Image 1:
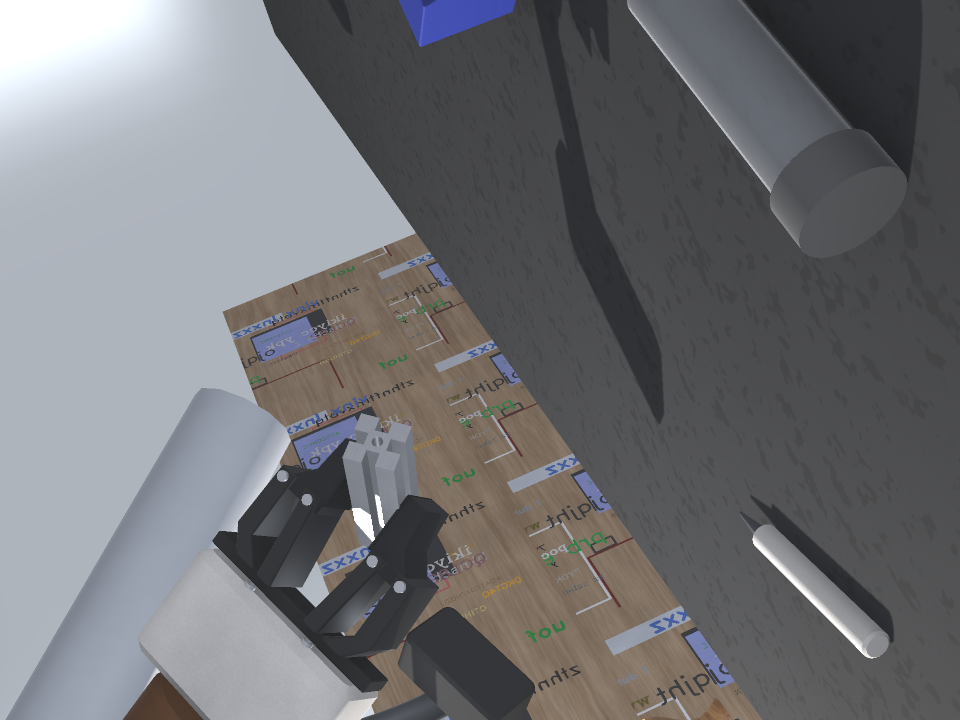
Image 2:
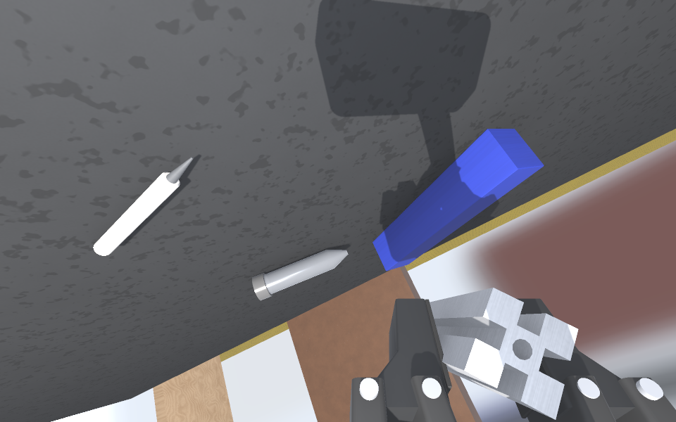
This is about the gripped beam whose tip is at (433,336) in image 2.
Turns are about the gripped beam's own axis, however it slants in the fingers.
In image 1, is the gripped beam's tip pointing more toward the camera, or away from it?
toward

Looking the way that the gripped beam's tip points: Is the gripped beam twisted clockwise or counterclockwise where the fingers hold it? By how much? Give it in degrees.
28° clockwise

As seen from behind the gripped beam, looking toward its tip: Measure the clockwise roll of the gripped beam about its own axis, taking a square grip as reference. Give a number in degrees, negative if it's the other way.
28
